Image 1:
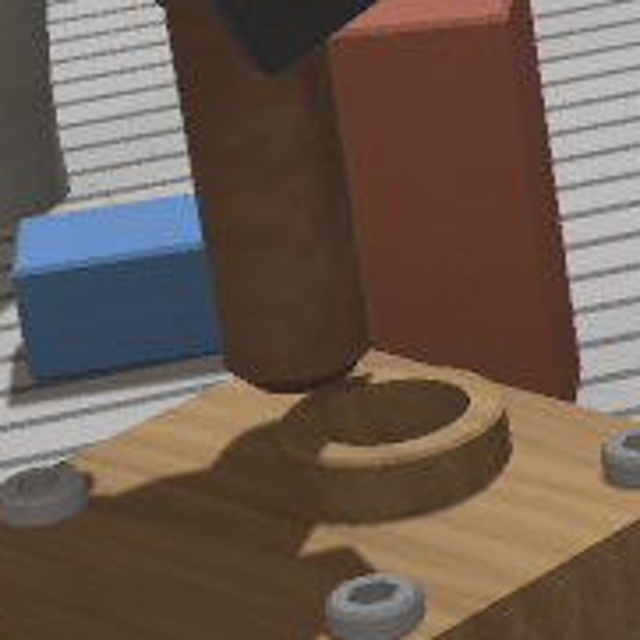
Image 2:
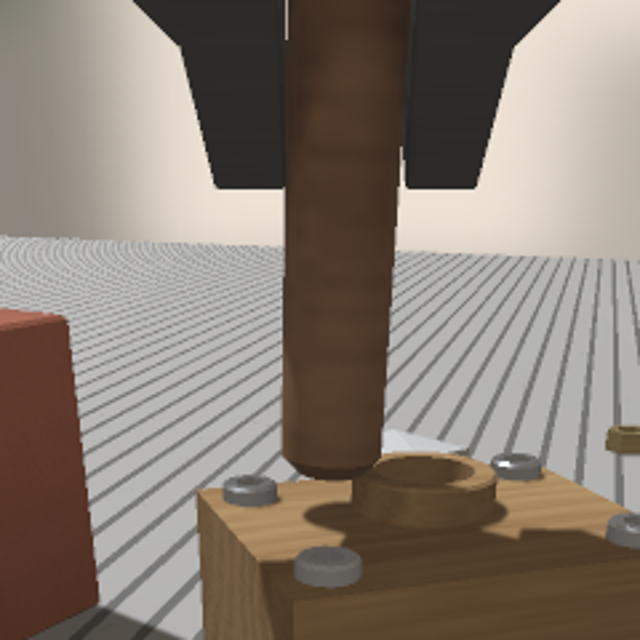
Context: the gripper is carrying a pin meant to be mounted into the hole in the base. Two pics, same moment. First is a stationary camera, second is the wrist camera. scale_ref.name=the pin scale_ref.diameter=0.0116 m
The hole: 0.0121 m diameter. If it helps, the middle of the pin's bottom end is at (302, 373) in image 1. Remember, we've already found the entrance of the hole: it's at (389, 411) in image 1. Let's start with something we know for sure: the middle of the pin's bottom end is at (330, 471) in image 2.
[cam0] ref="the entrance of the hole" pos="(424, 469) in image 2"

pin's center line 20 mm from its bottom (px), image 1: (263, 133)
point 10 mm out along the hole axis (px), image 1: (370, 289)
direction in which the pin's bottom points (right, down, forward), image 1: [0.10, 0.94, 0.34]
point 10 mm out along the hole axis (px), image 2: (430, 380)
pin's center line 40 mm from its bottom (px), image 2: (347, 45)
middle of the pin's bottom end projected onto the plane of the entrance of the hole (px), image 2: (330, 473)
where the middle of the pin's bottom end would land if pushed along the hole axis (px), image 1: (302, 376)

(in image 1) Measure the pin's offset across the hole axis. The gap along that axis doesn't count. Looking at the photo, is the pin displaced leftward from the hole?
Yes

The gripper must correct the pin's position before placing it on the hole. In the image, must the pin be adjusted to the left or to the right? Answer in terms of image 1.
To the right

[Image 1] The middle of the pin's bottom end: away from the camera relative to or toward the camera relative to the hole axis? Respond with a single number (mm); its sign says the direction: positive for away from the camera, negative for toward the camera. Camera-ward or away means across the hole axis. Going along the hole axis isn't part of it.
+9.8
